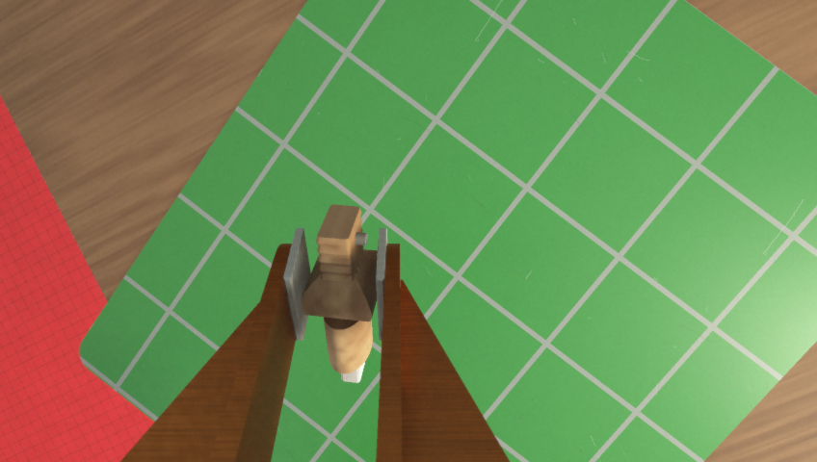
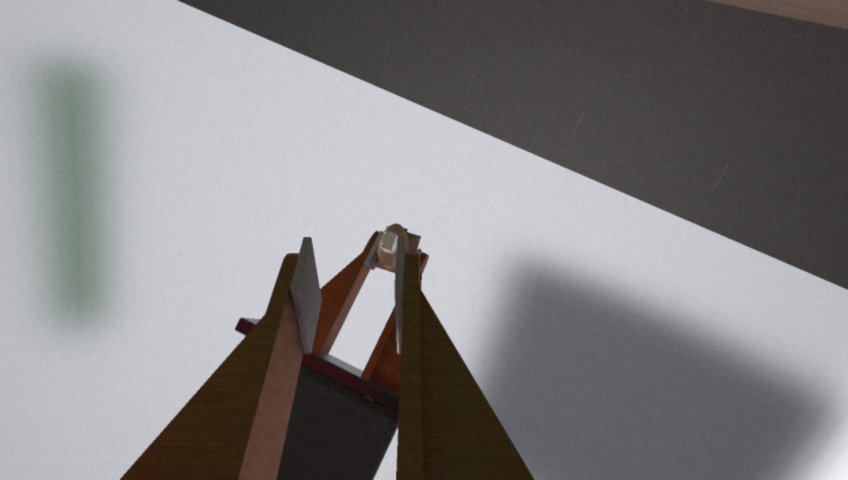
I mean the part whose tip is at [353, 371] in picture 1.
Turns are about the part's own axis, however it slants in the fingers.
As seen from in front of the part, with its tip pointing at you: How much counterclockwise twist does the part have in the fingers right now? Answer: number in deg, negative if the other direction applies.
8
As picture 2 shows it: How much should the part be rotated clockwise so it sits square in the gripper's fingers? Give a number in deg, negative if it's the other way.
8
